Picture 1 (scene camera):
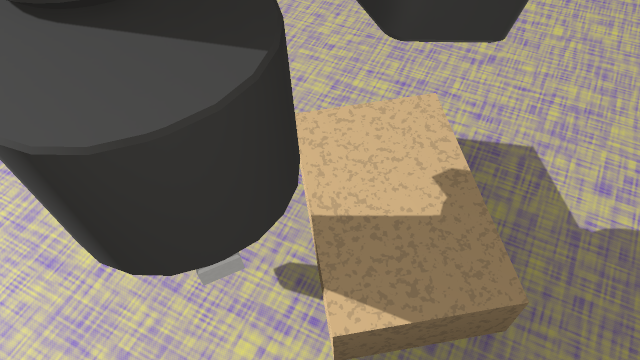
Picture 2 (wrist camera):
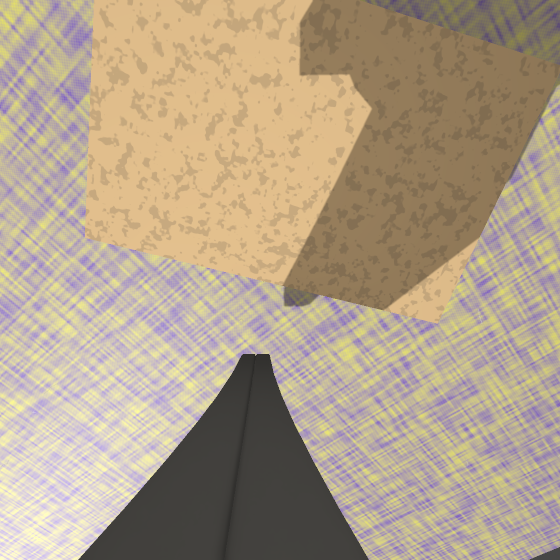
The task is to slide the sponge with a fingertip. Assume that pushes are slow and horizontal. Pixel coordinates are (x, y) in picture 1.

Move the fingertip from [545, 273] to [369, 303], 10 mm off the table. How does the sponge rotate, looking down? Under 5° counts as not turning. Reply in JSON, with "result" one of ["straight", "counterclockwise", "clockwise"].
{"result": "clockwise"}
